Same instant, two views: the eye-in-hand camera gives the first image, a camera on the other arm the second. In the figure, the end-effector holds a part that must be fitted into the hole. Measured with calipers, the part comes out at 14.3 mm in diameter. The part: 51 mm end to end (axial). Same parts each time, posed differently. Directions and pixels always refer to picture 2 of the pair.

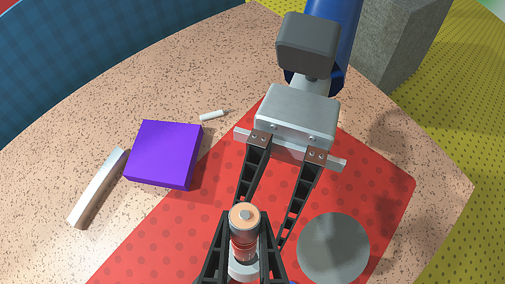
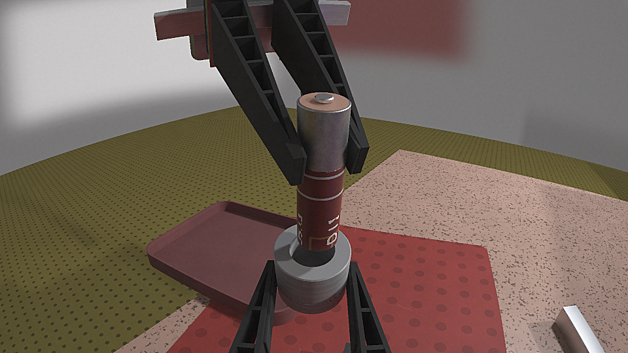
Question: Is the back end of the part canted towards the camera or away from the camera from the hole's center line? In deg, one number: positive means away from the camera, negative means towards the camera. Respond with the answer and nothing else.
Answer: 2
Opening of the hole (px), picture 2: (312, 248)

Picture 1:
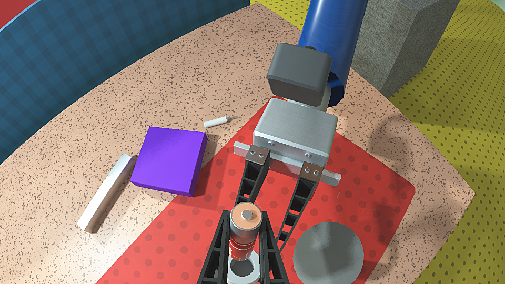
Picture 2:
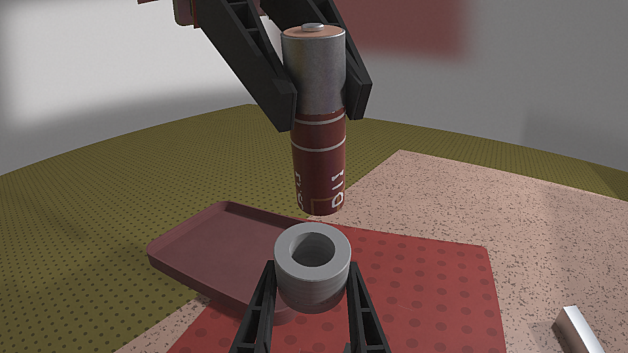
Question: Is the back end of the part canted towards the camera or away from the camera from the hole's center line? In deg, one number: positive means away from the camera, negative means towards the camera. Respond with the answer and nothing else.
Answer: -1
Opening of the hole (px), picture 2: (312, 248)

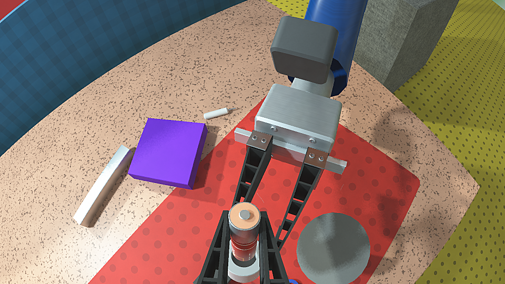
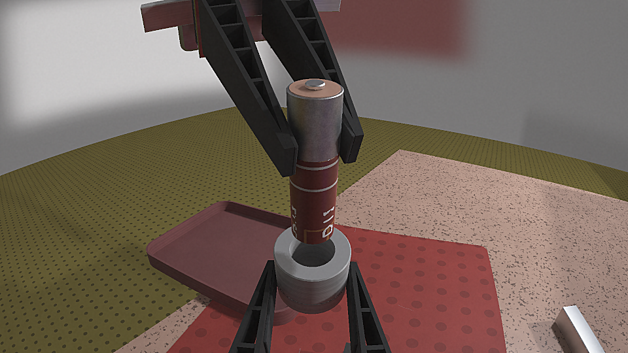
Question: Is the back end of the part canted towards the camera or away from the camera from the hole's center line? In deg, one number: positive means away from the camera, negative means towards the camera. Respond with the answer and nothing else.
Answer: 0
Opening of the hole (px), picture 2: (312, 248)
